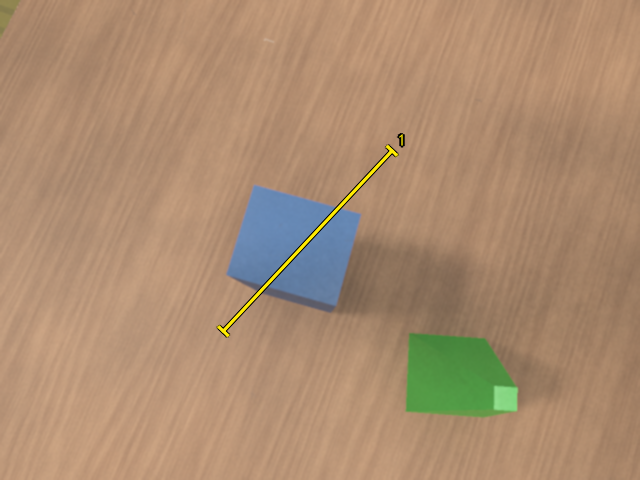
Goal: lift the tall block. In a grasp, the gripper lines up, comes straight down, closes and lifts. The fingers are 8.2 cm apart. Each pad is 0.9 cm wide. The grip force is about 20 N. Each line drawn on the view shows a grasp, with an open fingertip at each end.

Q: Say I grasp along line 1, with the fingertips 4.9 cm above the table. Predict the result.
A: It's held firmly, and lifts cleanly.
